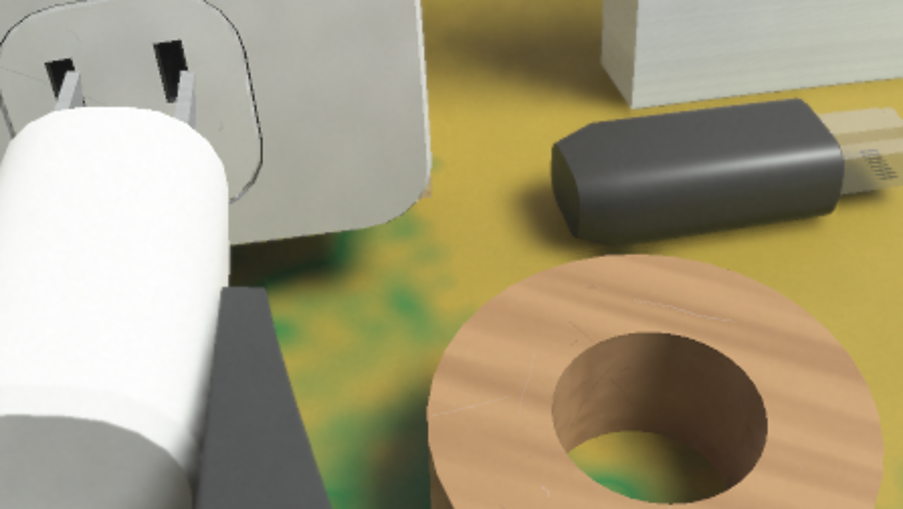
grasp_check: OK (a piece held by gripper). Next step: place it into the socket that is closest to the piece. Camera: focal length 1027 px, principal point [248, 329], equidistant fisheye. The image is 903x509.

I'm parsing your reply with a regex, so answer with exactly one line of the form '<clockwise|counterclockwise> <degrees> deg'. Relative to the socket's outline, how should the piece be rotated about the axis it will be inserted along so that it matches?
counterclockwise 9 deg

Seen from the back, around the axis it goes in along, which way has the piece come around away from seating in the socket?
Clockwise

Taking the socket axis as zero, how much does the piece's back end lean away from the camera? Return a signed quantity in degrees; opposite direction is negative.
0

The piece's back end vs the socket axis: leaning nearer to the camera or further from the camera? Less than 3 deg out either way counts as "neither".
neither

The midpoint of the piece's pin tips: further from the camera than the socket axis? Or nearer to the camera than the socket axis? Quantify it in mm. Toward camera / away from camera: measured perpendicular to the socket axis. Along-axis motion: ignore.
nearer, 0.3 mm

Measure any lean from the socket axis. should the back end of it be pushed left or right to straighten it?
right

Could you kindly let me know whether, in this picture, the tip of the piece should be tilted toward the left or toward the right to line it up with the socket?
The tip should be tilted toward the left.
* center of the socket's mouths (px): [129, 117]
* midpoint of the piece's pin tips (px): [135, 131]
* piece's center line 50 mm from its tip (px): [71, 484]
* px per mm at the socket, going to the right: 8.5
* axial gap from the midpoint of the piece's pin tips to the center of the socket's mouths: 3.2 mm
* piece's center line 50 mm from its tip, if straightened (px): [89, 486]
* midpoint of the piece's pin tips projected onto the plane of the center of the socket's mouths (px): [137, 116]
